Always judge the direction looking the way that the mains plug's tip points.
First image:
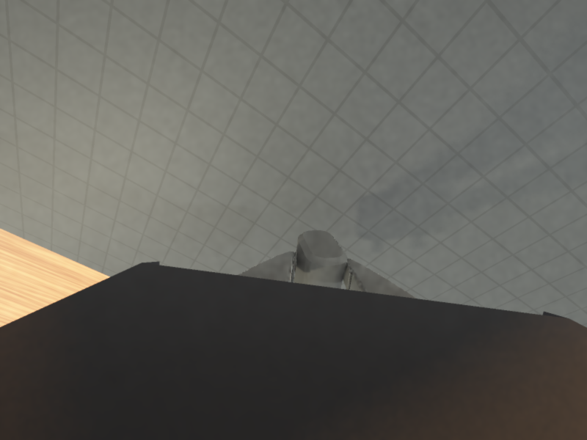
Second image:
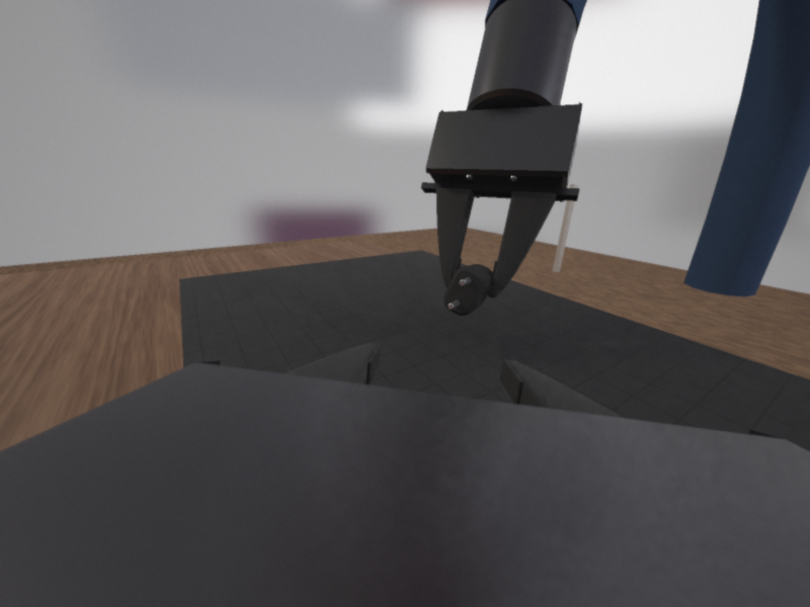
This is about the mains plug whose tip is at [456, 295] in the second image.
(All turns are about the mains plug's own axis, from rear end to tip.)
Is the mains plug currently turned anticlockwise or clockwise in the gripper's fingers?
Anticlockwise
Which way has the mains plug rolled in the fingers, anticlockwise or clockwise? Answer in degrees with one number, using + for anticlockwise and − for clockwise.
18
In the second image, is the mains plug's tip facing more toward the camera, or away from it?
Toward
